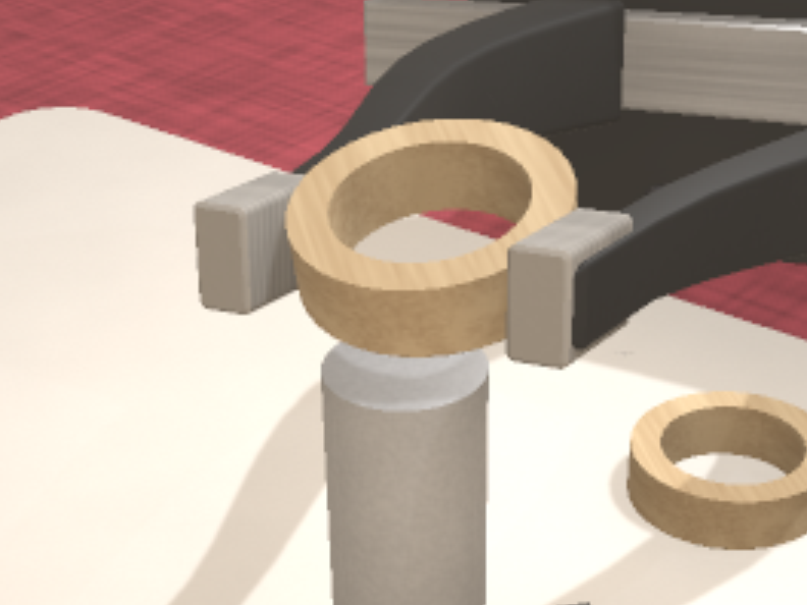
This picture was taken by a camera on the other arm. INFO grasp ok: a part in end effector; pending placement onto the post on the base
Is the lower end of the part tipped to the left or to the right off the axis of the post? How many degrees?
Right, 6°
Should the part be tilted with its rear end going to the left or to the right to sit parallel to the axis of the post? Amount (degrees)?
Right, 6°
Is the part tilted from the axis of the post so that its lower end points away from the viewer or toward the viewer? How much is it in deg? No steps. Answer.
Away, 9°
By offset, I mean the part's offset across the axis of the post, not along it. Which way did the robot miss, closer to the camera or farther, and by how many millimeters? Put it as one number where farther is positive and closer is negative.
+7 mm
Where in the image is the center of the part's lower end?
(438, 268)
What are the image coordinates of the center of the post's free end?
(404, 366)
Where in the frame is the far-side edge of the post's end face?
(404, 325)
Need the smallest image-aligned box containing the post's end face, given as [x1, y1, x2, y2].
[320, 325, 488, 410]
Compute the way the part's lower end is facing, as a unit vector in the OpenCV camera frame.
[0.17, 0.68, 0.72]
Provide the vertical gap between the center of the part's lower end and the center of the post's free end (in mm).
7 mm
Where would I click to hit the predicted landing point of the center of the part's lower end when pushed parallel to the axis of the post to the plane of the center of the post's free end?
(438, 330)
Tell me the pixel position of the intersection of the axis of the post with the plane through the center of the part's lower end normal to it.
(403, 303)
